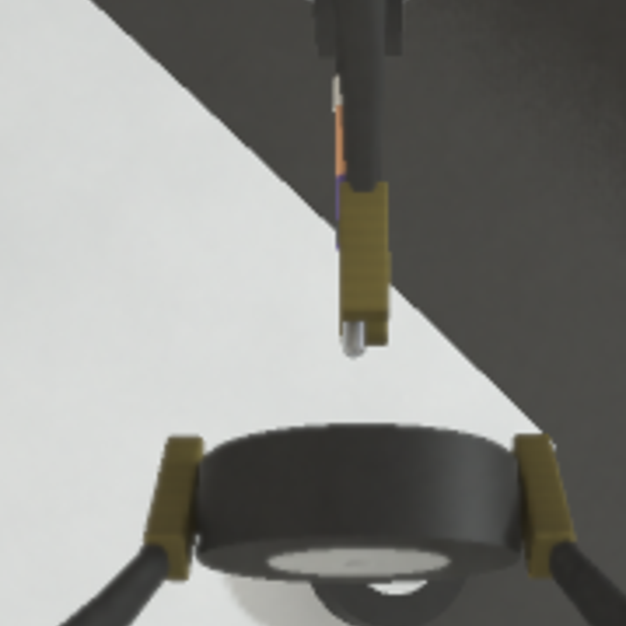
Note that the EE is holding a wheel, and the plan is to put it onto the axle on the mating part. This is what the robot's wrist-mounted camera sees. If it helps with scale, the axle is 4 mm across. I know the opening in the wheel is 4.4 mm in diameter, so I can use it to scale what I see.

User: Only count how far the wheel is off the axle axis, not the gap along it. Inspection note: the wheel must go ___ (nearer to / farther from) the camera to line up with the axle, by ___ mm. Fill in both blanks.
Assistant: Farther from, 18 mm
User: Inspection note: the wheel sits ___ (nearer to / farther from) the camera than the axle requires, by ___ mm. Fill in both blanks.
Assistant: Nearer to, 18 mm
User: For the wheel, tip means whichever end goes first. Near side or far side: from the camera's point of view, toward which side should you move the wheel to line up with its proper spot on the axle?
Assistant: Far side
